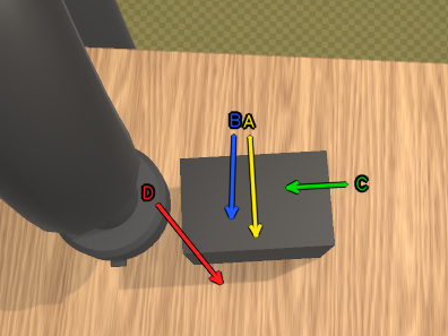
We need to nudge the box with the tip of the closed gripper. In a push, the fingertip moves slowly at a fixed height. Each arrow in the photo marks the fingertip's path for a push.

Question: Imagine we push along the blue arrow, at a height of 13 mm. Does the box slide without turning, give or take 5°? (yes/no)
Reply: no

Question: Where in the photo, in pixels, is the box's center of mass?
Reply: (255, 211)

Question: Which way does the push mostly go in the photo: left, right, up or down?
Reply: down

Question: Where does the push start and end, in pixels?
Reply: From (233, 136) to (231, 216)
